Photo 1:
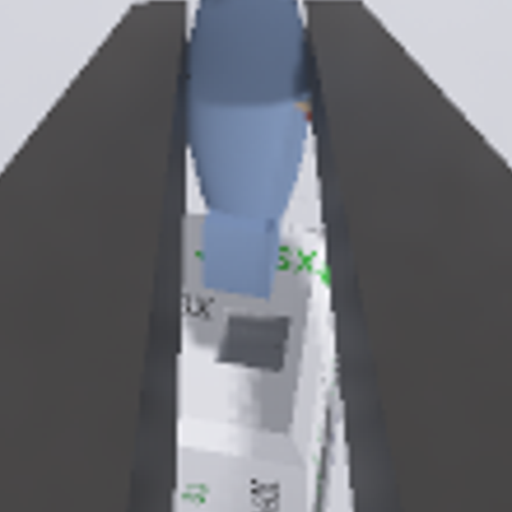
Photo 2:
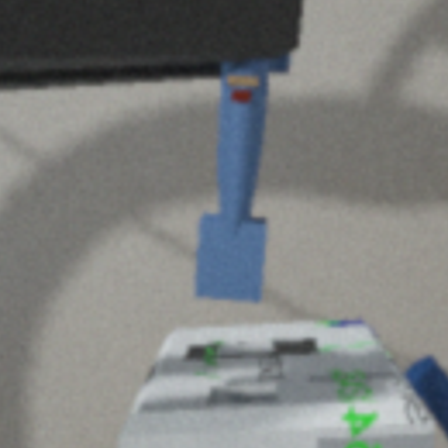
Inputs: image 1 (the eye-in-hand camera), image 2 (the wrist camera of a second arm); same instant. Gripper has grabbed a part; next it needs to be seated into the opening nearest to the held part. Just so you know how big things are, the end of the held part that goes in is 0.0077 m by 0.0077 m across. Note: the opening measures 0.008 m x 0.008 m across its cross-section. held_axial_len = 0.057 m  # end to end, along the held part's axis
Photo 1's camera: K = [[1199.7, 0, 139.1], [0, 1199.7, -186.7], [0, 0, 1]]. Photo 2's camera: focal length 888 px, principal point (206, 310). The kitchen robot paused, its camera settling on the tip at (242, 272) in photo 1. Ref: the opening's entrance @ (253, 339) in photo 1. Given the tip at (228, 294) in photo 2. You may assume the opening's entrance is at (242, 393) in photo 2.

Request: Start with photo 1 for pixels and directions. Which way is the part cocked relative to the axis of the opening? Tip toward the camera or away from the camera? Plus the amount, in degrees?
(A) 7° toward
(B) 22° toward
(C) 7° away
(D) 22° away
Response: A
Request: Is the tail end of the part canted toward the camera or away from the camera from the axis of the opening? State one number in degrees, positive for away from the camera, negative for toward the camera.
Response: 7
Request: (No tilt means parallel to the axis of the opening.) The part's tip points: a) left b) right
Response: a
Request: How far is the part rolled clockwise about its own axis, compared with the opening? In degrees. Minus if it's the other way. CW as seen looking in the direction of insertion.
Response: 1
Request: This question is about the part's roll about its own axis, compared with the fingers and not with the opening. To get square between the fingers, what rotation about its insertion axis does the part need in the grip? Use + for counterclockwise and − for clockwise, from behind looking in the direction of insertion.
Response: 11°
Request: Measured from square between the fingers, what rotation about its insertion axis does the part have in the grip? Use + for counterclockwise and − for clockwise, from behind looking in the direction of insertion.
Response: -11°
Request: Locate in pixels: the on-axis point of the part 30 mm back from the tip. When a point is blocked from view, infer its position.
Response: (248, 42)
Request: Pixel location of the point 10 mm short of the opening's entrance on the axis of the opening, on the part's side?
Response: (251, 278)
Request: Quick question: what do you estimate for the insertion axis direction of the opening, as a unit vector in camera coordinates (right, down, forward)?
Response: [0.07, 0.90, 0.44]
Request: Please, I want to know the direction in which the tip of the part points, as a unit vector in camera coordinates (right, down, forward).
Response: [0.01, 0.95, 0.32]
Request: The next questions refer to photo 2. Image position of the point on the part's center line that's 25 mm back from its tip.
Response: (245, 75)
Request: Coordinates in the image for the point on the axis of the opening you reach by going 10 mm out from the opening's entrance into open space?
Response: (237, 310)
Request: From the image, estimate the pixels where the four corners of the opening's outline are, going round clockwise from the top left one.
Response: (210, 386), (275, 383), (277, 401), (207, 404)
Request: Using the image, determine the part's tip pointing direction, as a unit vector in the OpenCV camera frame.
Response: [-0.07, 0.98, 0.21]
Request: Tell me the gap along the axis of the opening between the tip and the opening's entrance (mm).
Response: 12 mm
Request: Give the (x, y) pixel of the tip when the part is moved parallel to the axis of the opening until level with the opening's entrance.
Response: (235, 392)
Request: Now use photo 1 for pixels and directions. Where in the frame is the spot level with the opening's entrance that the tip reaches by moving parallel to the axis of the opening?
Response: (245, 344)
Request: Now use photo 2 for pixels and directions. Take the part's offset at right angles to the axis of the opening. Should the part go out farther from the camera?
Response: No
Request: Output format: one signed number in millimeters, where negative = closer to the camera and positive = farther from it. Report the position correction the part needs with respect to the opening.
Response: -1
